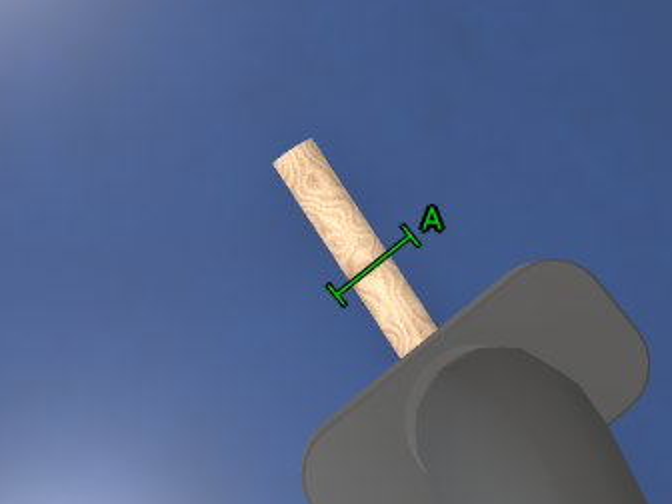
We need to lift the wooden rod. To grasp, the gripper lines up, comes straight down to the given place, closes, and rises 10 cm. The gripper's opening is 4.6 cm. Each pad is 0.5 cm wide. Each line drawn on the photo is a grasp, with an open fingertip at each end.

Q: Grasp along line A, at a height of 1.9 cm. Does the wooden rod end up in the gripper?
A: No.
